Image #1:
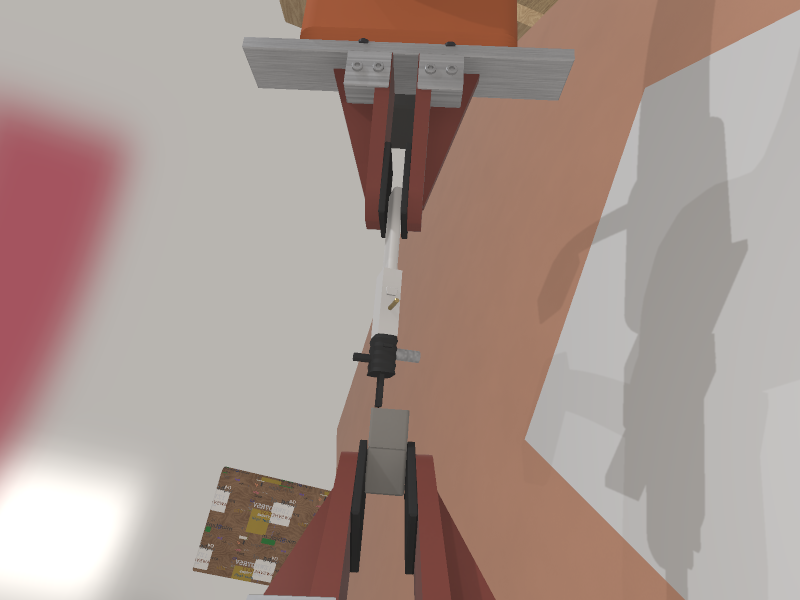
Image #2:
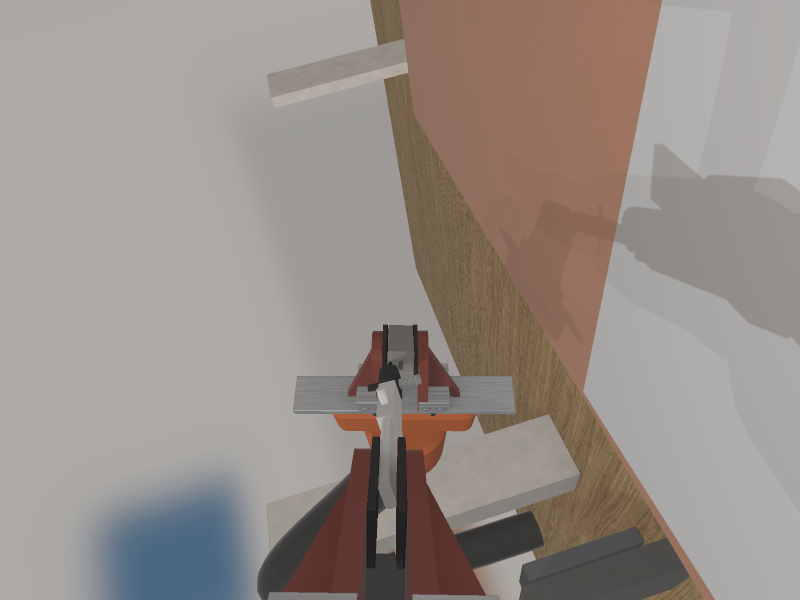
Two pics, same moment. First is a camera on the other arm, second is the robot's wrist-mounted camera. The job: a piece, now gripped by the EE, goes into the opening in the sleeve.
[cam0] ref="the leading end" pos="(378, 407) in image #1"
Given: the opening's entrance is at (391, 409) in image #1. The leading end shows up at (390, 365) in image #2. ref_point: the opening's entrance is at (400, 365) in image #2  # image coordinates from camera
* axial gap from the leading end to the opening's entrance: 0.5 mm
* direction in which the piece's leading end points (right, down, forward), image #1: [-0.07, 0.94, -0.34]

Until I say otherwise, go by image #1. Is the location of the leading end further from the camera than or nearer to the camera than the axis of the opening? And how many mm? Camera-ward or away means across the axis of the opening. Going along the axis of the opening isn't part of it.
further, 0.6 mm
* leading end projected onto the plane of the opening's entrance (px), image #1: (377, 408)
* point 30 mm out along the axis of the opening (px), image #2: (401, 409)
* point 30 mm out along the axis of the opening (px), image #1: (398, 316)

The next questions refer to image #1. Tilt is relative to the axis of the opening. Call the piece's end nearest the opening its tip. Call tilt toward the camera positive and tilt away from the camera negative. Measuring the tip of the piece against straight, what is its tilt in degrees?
+5°
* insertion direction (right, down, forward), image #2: [-0.01, -0.43, 0.90]
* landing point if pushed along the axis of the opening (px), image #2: (390, 364)

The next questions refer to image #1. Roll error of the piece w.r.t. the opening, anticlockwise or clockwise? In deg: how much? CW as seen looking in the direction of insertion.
Unclear from this view: somewhere between 4° clockwise and 24° anticlockwise. A closer look or another angle would help.
